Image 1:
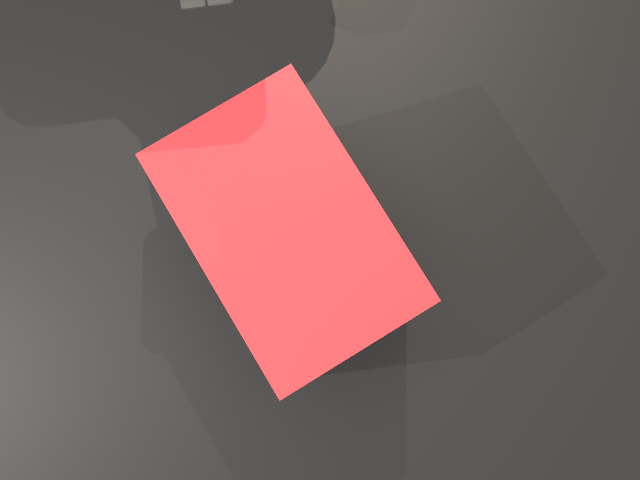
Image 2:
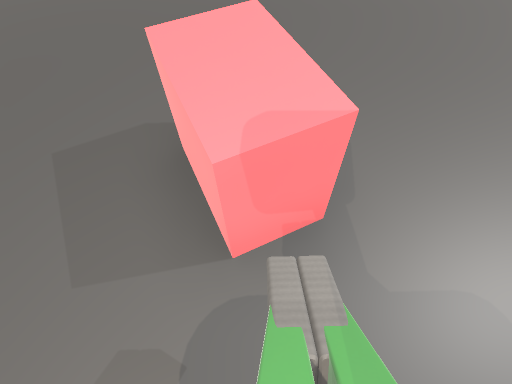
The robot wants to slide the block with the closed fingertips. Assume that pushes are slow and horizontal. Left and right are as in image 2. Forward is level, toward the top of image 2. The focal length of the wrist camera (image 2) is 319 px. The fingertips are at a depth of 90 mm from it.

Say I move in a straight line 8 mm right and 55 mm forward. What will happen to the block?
It slides, and turns counterclockwise by about 10° (seen from above).

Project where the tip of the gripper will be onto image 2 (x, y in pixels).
(306, 134)

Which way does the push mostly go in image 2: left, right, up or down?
up

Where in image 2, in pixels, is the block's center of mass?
(244, 133)

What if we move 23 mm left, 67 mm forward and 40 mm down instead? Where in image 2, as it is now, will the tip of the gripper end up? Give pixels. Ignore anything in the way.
(234, 172)

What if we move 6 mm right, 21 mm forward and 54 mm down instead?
(294, 271)

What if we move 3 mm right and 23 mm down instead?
(299, 300)
